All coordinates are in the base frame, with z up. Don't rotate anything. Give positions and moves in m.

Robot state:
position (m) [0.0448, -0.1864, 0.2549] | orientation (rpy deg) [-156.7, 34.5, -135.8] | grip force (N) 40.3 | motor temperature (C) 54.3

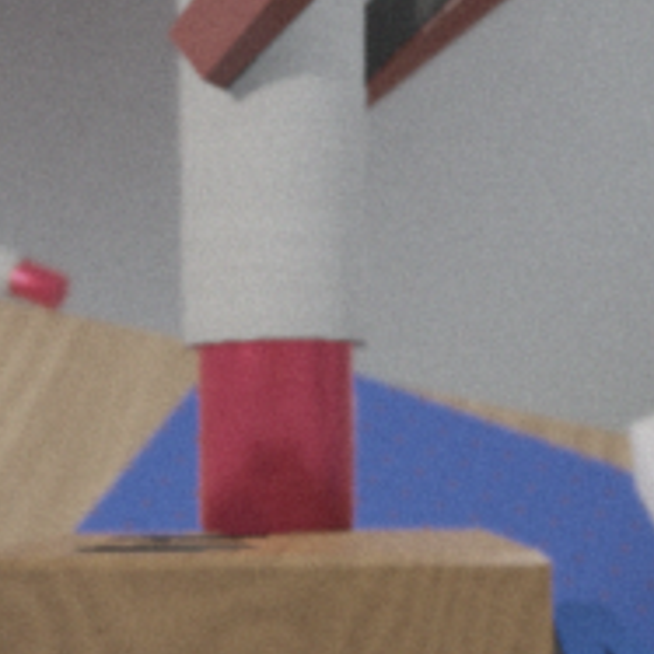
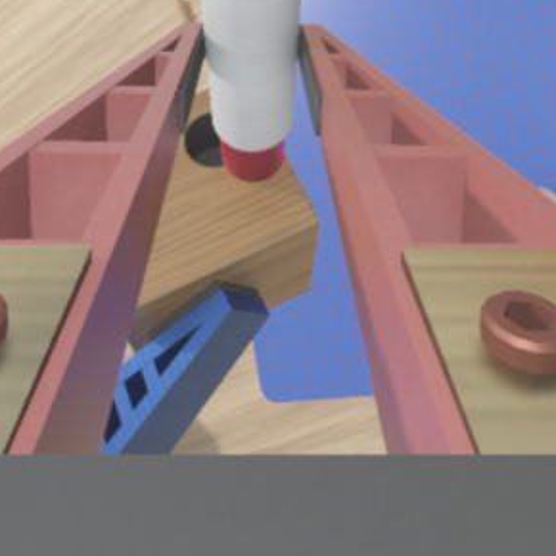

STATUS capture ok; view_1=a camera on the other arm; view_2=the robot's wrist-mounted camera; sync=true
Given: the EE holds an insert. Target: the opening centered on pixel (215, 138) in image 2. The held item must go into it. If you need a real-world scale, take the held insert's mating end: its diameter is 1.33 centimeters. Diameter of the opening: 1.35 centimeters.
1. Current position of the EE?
[0.0448, -0.1864, 0.2549]

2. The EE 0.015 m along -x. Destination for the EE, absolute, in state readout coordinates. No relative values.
[0.0298, -0.1864, 0.2549]
